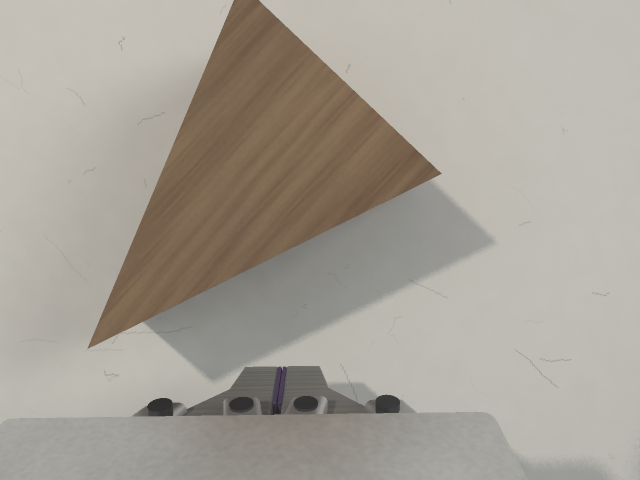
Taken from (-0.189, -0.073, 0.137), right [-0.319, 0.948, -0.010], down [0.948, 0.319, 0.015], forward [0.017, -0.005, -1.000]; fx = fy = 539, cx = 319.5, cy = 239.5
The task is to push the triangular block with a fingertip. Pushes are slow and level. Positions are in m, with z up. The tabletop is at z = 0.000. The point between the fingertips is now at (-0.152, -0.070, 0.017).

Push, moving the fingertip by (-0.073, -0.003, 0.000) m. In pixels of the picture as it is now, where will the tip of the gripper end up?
(373, 74)

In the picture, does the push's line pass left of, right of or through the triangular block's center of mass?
Right of it

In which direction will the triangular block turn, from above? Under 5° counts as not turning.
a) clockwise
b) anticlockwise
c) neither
b
